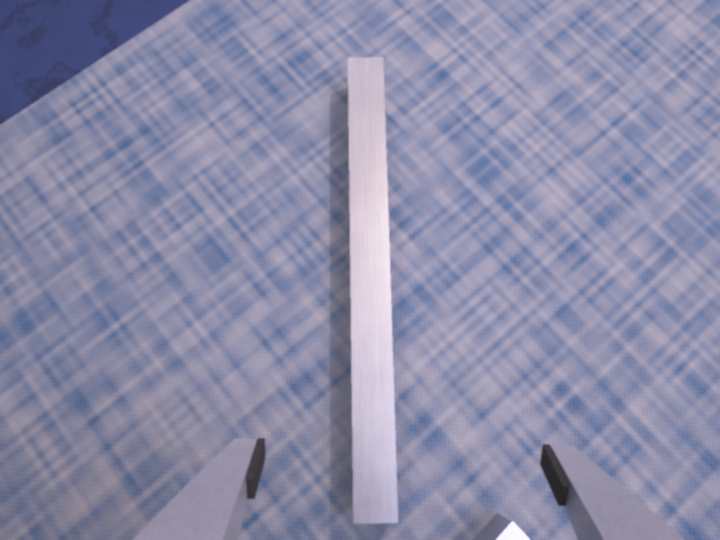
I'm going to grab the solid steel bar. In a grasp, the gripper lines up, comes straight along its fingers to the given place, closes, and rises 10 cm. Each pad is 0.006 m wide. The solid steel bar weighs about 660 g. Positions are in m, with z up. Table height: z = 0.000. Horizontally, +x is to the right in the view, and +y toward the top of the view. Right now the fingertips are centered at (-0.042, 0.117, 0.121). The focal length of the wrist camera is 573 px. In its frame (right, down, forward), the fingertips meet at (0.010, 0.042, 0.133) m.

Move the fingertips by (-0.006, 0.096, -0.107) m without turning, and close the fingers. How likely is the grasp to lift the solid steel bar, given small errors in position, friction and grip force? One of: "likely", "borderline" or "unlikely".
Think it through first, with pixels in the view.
Open fingertips: (299, 223) and (439, 226)
Their height above the table: 0.014 m
Way in: clear.
The fingers overlap it by 0.013 m from their tips.
Width at the pads: 0.016 m
Once gripped, the pads press on it head-on.
Weight: about 660 g
Center of mass: (369, 270)
The pads can hold that.
Answer: likely

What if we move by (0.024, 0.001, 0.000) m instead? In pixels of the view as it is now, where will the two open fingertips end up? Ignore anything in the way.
(368, 442) and (643, 448)

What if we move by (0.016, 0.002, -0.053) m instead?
(342, 437) and (540, 441)

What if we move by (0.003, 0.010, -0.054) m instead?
(303, 412) and (498, 416)

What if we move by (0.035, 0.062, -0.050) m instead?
(396, 258) and (580, 262)
